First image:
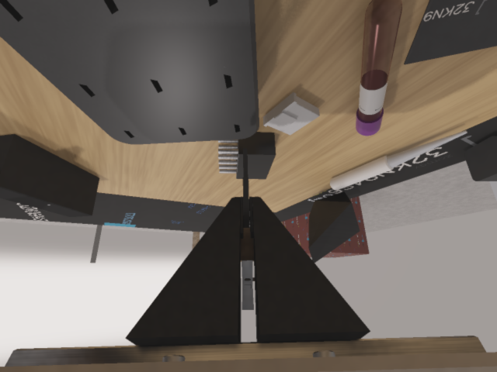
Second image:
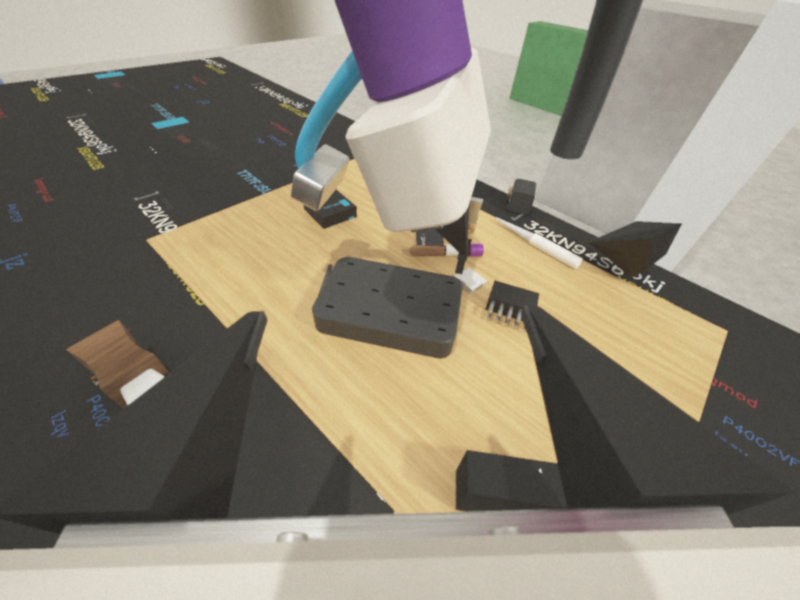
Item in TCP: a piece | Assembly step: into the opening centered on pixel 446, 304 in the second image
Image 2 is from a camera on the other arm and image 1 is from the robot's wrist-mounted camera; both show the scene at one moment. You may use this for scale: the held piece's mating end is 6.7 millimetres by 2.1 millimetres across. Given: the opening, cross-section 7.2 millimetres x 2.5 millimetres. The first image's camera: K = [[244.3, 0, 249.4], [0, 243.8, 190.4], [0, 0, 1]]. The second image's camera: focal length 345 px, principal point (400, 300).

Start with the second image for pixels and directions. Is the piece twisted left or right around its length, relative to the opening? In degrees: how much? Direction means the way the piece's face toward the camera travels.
Can't tell exactly from this view: somewhere between 10° left and 18° right. I'd look again from closer, or from another side.
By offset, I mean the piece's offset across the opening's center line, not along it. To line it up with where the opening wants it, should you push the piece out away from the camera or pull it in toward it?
Pull in
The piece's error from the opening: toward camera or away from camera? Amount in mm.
Away from camera, 30.6 mm.
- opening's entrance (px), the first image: (182, 131)
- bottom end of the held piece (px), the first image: (245, 150)
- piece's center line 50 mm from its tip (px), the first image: (247, 253)
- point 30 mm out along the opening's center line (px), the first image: (178, 188)
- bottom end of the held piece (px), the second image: (458, 273)
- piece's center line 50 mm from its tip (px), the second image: (470, 224)
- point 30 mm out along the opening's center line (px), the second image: (452, 278)
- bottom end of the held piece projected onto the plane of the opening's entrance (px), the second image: (456, 281)
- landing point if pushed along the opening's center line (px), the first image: (244, 134)
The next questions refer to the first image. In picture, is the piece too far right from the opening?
Yes
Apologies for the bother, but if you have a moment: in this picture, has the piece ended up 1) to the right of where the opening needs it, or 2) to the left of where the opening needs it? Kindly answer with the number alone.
1
